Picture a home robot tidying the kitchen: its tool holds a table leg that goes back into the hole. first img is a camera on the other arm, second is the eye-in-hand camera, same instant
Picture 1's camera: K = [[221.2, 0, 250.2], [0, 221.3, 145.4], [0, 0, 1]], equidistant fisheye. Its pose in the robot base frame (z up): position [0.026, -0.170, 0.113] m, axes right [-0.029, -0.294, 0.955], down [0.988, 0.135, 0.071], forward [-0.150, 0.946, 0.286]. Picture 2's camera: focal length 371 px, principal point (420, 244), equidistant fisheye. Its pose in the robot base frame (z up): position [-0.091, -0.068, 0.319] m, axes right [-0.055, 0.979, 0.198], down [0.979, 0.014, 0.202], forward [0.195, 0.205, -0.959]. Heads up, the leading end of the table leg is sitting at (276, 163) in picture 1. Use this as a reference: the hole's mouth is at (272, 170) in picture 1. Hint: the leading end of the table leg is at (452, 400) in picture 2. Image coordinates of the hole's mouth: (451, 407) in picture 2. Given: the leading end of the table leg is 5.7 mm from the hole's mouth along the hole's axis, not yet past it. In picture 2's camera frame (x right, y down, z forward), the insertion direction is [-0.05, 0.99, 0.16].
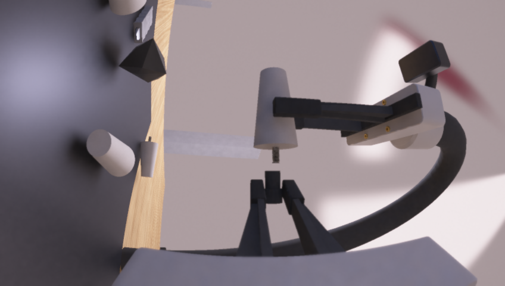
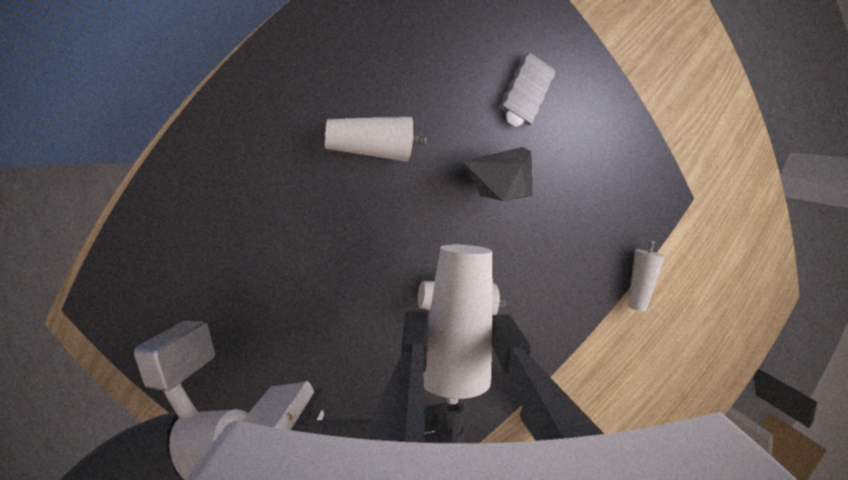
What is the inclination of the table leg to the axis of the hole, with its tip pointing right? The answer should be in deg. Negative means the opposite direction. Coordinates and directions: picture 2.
0
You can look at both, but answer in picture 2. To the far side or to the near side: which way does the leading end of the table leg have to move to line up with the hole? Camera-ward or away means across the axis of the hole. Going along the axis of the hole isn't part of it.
Far side
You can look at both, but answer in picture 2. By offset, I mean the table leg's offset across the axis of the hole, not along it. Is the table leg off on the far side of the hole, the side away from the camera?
No
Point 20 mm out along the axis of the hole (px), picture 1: (272, 144)
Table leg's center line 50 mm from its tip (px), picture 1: (274, 99)
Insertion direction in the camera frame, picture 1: [0.00, 0.99, -0.14]
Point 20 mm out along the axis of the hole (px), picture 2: (455, 372)
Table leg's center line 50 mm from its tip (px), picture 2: (461, 302)
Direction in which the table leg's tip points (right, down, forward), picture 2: [-0.06, 0.99, 0.16]
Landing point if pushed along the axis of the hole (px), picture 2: (451, 410)
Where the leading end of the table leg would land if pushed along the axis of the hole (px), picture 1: (276, 170)
